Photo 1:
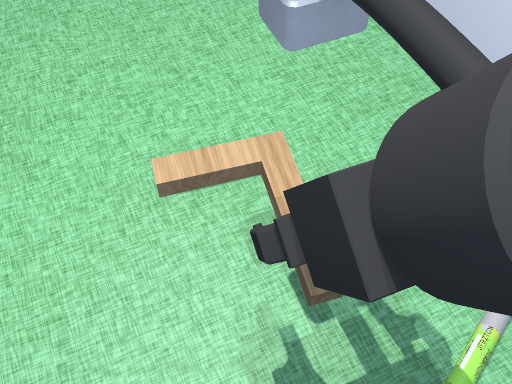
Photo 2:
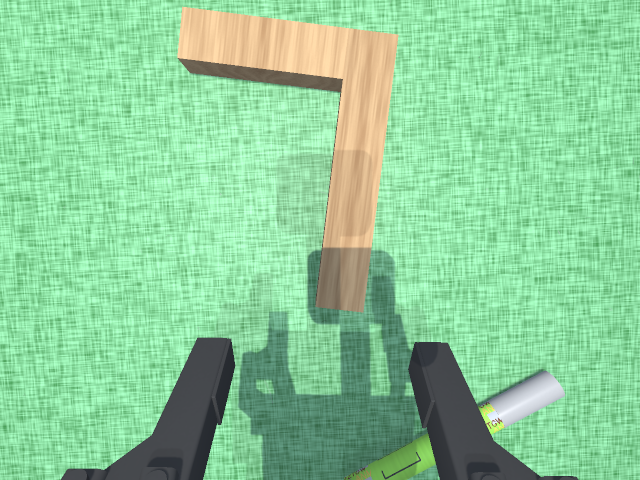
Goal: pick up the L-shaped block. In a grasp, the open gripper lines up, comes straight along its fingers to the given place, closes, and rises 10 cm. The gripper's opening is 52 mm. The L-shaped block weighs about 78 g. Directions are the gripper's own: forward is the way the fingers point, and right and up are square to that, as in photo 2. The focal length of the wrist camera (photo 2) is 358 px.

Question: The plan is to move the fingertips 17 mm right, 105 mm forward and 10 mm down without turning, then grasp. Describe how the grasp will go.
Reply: It's held firmly, and lifts cleanly.
